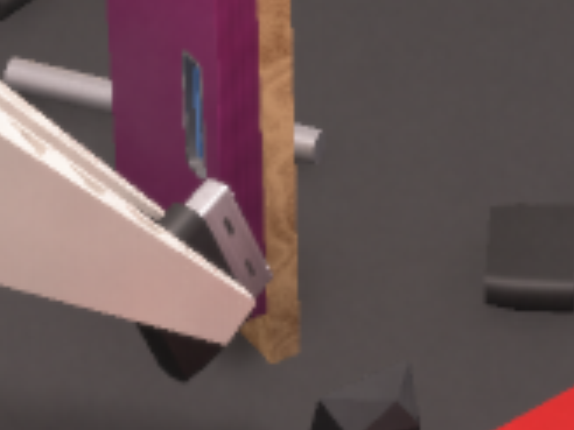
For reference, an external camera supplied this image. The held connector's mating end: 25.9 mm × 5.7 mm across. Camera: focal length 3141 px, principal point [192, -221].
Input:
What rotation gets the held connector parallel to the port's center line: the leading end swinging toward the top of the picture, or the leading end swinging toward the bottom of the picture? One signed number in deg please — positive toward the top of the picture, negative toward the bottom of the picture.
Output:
-25
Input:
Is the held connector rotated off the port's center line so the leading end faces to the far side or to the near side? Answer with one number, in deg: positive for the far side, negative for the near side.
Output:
1
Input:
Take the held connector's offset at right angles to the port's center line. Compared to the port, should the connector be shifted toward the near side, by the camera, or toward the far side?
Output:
Toward the far side, 28 mm.
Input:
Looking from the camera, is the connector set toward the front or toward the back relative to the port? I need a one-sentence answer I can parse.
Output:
It is set toward the front.
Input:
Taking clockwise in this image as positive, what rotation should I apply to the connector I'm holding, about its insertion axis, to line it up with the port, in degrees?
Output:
+5°
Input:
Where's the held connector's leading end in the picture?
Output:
[241, 228]
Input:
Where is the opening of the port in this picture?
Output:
[193, 115]
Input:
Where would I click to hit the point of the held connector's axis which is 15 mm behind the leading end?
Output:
[190, 285]
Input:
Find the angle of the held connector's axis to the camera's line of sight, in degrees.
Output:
69
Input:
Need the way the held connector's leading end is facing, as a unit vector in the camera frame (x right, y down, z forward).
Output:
[0.63, -0.63, 0.45]
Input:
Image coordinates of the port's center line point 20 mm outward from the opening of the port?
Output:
[104, 148]
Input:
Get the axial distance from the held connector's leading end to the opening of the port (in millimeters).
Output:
11
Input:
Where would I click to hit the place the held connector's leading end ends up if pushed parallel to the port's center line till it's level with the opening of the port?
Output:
[292, 208]
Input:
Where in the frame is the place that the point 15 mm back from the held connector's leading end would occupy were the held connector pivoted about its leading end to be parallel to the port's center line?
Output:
[171, 254]
